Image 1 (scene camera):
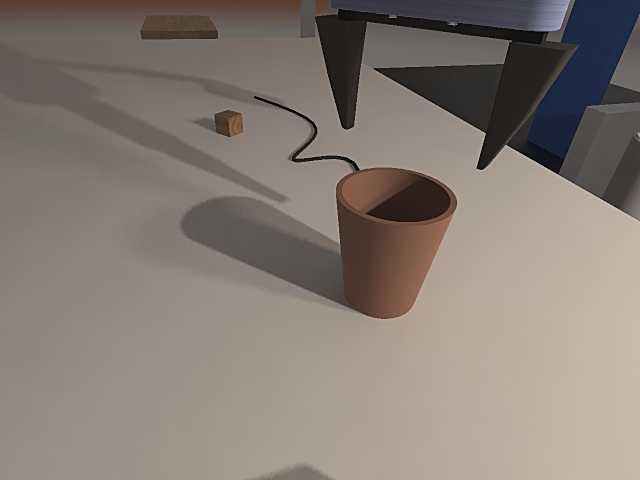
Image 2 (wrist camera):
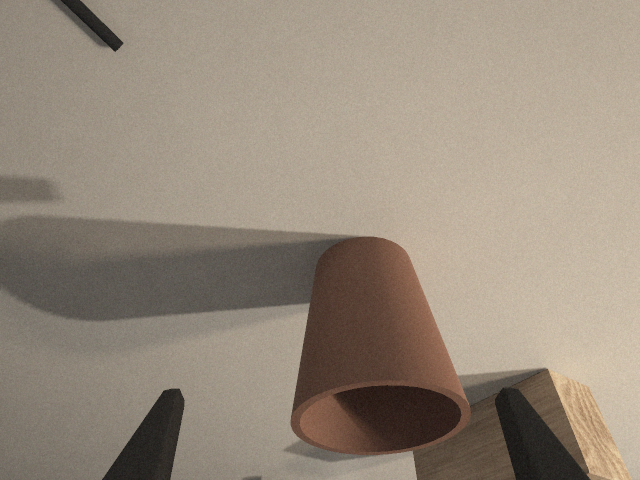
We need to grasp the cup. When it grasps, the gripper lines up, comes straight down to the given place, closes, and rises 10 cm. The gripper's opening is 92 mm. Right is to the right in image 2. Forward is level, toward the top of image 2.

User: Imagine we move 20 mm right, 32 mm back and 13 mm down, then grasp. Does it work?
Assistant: Yes.

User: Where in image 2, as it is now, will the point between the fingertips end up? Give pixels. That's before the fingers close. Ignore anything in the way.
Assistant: [391, 400]
